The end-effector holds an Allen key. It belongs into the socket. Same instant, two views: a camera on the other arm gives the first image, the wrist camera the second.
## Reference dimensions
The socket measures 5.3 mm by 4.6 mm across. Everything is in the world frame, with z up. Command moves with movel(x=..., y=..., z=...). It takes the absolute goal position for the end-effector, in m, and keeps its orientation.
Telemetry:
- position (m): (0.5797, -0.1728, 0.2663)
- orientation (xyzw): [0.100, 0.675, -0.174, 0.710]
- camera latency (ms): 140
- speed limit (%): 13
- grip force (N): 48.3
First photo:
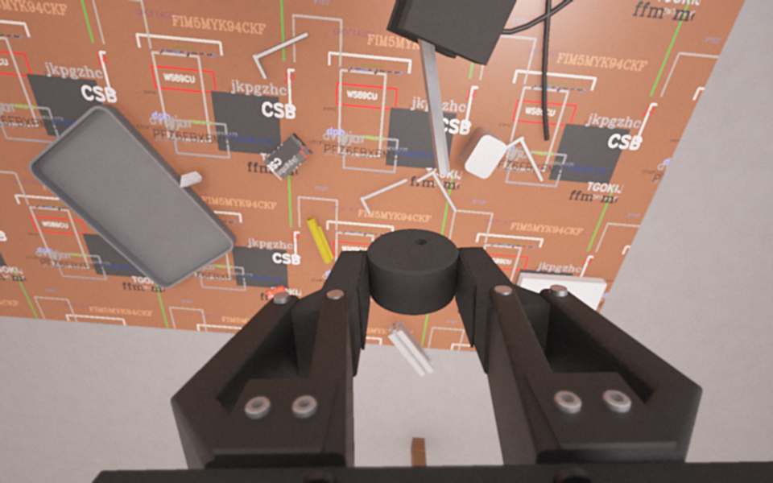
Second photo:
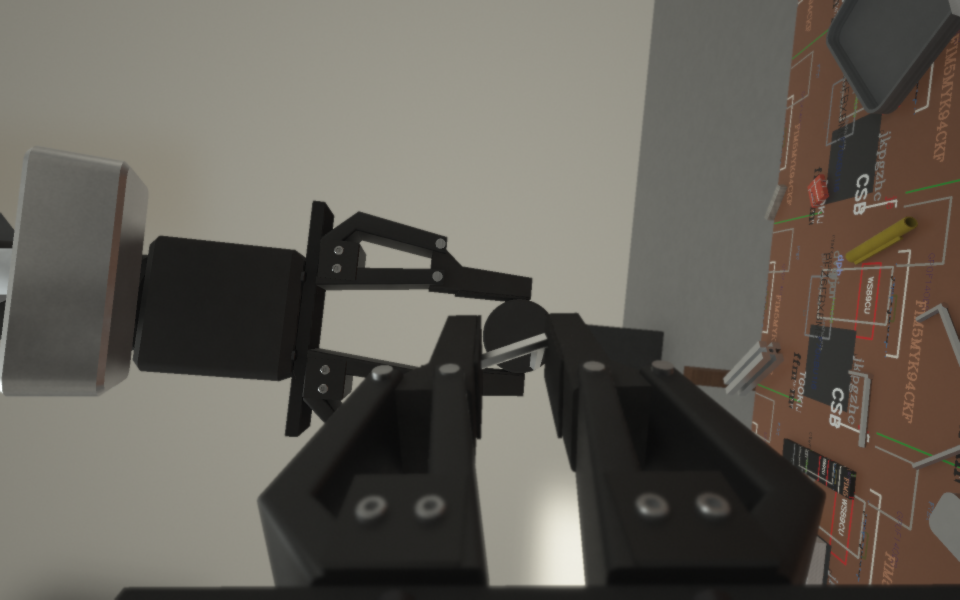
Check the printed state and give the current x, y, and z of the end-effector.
(0.5797, -0.1728, 0.2663)
